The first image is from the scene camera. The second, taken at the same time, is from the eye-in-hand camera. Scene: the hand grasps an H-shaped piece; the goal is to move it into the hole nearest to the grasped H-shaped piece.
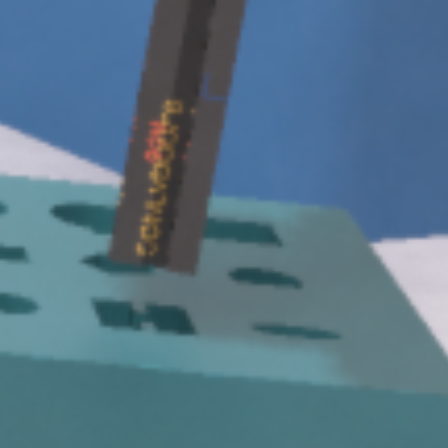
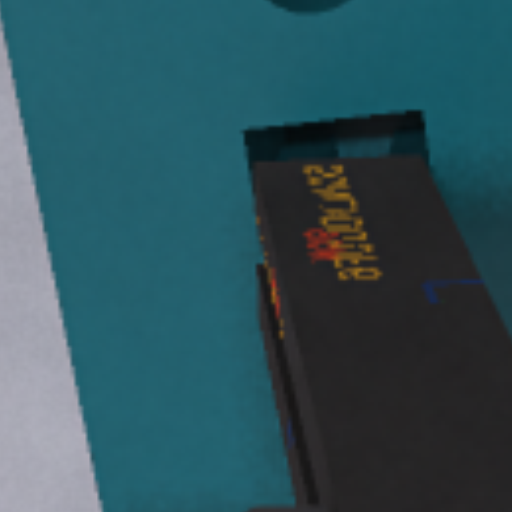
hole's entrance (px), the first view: [143, 316]
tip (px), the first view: [151, 265]
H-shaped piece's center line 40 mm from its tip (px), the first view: [191, 49]
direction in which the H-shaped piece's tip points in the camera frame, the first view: [-0.18, 0.98, 0.02]
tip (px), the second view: [338, 237]
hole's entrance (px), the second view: [345, 207]
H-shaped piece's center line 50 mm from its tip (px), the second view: [419, 480]
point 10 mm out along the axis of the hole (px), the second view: [334, 237]
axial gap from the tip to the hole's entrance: 9.6 mm
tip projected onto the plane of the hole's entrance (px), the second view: [348, 208]
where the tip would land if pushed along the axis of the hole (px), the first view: [144, 316]

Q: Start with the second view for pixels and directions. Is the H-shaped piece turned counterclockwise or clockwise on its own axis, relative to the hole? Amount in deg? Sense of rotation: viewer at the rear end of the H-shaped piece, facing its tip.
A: clockwise, 7 degrees

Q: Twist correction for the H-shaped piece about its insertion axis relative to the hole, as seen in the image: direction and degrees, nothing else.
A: counterclockwise 7°

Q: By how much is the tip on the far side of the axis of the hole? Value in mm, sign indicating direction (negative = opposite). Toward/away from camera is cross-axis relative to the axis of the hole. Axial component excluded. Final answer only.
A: 0.0

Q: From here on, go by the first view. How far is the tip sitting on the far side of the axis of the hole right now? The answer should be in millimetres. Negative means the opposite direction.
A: 0.3
